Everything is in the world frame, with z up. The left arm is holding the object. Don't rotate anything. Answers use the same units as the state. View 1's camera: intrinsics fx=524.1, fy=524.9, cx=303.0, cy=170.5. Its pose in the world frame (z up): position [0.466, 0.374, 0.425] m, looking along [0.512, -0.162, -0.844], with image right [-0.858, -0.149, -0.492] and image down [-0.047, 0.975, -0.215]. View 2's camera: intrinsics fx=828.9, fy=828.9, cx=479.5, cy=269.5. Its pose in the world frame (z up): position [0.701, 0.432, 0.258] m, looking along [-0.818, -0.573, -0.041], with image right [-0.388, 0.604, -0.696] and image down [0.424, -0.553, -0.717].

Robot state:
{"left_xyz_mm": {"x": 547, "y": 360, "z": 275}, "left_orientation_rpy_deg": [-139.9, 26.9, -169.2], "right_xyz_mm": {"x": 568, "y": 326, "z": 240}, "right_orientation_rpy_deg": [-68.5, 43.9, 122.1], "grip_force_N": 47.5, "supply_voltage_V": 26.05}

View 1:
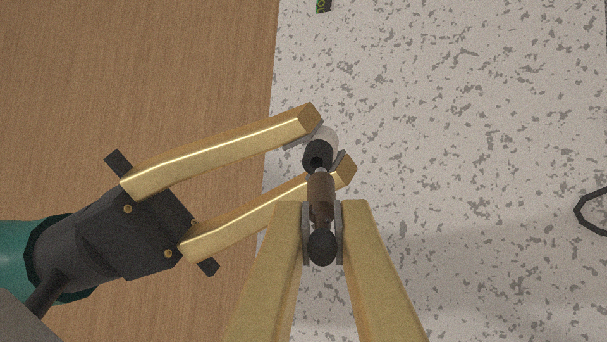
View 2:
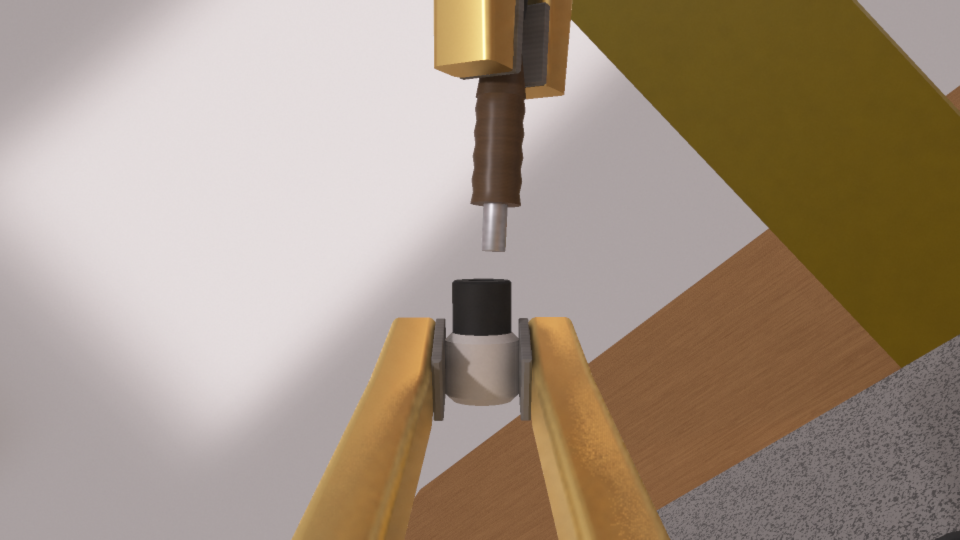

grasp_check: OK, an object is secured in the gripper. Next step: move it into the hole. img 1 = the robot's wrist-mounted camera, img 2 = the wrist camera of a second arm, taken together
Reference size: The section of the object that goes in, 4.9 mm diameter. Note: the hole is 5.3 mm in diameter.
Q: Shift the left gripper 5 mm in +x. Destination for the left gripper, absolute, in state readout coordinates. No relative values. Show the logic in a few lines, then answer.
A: Now at {"x": 547, "y": 360, "z": 275}
Move by {"x": 5, "y": 0, "z": 0}
x: 547 + 5 = 552
y: 360 + 0 = 360
z: 275 + 0 = 275
Answer: {"x": 552, "y": 360, "z": 275}

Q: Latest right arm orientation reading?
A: [-68.5, 43.9, 122.1]

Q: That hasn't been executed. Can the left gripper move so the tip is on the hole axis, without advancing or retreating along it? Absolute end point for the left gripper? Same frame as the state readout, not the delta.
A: {"x": 549, "y": 359, "z": 277}
